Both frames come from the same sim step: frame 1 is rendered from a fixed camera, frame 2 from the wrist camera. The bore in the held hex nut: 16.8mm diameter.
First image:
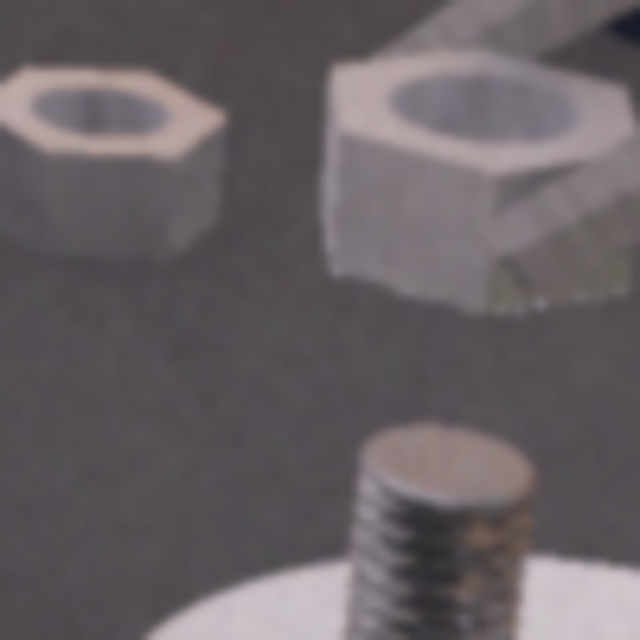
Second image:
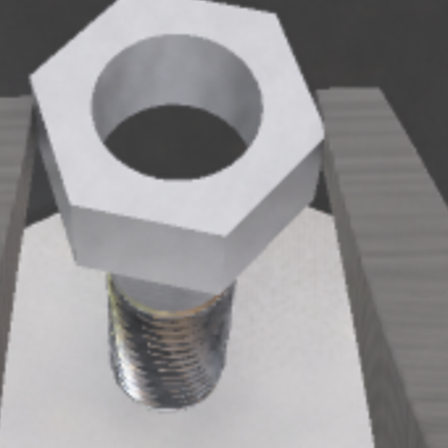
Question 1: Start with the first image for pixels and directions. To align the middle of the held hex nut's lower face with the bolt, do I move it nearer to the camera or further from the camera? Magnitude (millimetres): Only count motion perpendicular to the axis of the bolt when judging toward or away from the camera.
0.0 mm

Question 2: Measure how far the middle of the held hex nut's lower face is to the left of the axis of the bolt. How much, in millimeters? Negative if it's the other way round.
-0.3
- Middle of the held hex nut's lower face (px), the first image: [472, 248]
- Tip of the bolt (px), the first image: [448, 461]
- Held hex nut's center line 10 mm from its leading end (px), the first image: [480, 146]
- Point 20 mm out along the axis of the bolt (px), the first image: [468, 259]
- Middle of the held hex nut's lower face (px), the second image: [174, 172]
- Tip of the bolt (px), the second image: [171, 254]
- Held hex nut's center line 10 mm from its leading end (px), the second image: [176, 123]
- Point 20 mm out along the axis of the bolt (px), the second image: [175, 175]
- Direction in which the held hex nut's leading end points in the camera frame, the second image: [-0.02, 0.54, 0.84]
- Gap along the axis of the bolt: 21.1 mm
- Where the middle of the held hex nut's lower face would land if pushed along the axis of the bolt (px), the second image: [171, 256]
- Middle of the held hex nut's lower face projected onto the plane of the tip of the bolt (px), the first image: [451, 461]
